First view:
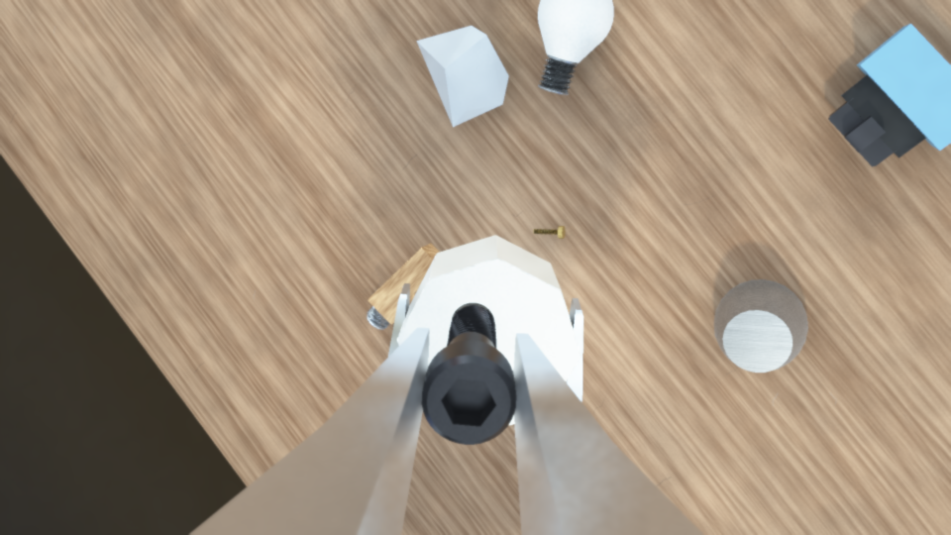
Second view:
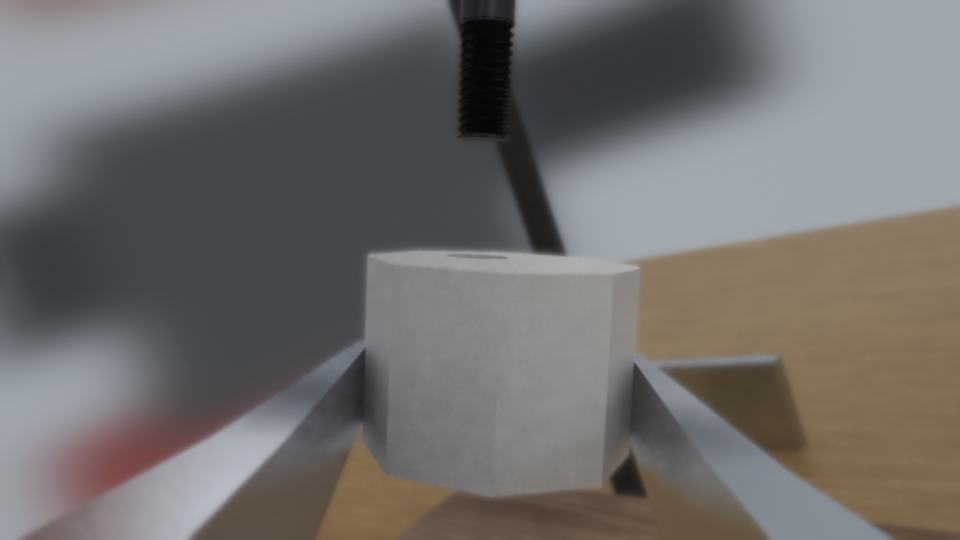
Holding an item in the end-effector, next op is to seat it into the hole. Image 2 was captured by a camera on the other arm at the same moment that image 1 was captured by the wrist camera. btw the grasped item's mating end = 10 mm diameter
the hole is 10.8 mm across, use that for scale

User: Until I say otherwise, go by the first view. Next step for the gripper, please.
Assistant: Shift the item 5.7 mm away from the camera. Then guide it straight in.

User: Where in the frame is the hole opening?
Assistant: [472, 323]

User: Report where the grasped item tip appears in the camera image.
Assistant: [472, 326]

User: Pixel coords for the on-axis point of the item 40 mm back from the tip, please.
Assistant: [469, 395]

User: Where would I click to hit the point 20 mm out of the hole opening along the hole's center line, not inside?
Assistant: [471, 350]

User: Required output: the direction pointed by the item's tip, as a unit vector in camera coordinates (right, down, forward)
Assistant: [0.02, -0.21, 0.98]

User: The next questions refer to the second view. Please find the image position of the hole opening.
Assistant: [477, 256]

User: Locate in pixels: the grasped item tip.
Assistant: [482, 139]

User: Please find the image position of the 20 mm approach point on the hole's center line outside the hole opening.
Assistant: [482, 140]

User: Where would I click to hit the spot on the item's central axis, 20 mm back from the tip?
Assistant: [487, 24]

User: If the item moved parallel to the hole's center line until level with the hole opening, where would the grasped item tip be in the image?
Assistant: [477, 254]

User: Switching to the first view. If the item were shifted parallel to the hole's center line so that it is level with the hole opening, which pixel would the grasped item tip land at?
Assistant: [474, 301]
